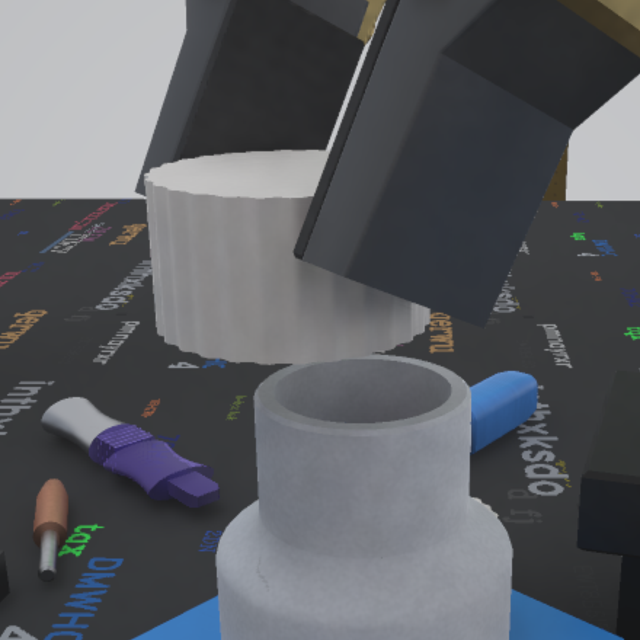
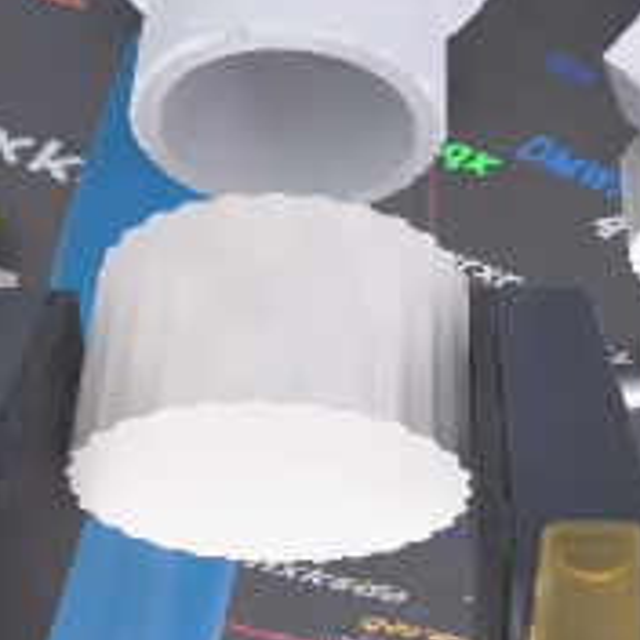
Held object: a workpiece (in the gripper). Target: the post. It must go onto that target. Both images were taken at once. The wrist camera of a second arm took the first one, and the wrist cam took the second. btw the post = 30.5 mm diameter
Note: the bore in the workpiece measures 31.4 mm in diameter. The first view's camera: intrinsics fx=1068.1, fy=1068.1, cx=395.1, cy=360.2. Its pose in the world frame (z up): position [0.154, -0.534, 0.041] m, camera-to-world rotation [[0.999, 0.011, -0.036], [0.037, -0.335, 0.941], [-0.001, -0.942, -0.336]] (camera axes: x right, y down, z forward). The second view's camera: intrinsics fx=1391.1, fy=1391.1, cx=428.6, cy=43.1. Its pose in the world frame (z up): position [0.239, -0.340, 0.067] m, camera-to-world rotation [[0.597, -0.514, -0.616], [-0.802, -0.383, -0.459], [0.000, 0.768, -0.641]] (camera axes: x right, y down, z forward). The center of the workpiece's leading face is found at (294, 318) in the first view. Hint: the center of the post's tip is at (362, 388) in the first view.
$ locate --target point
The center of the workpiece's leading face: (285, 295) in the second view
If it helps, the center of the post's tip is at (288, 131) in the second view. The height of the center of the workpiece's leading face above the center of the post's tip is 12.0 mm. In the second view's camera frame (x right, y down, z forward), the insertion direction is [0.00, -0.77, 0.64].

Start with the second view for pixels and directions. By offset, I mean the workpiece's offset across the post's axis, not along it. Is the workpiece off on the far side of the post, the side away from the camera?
Yes

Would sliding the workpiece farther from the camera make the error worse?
Yes

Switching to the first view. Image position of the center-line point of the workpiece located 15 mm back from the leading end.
(290, 206)

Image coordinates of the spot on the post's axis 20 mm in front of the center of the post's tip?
(361, 249)

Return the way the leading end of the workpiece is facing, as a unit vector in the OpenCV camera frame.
[0.00, 0.94, 0.34]

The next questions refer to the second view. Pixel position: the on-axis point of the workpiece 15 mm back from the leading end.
(274, 442)

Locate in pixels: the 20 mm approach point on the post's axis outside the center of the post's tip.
(273, 316)

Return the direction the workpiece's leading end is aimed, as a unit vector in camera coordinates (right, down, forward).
[0.00, -0.77, 0.64]

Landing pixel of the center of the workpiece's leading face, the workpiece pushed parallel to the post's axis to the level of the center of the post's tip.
(293, 191)

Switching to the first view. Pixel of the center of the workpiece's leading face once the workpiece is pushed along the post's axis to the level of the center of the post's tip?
(297, 403)
